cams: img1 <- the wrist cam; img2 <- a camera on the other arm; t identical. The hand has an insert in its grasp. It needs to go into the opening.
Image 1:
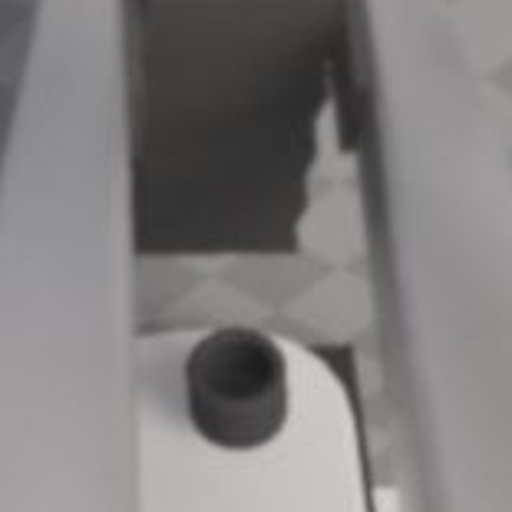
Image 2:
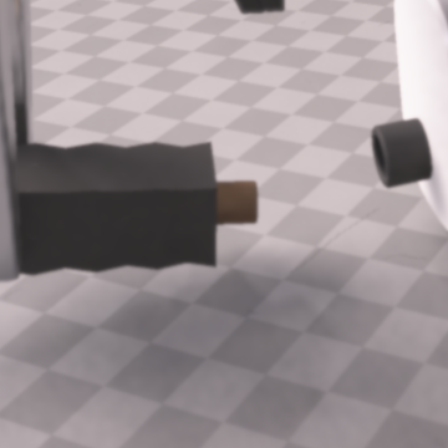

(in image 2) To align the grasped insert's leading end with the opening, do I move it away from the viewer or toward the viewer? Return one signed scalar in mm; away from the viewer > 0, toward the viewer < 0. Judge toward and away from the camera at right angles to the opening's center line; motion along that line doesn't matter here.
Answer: +0.5
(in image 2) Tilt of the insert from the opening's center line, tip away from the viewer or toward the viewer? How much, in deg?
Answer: away, 1°
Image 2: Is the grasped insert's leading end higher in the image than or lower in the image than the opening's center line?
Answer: lower
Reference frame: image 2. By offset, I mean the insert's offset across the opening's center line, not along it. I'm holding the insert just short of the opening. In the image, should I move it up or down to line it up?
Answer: up
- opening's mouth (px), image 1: (236, 366)
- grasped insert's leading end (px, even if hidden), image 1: (208, 223)
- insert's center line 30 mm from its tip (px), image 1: (227, 37)
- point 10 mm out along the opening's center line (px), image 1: (233, 307)
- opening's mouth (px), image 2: (379, 157)
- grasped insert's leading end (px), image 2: (256, 202)
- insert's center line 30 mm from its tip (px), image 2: (43, 207)
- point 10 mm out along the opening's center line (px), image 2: (318, 170)
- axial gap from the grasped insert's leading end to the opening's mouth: 20.4 mm
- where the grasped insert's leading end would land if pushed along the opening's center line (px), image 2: (383, 174)
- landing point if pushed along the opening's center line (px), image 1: (216, 350)
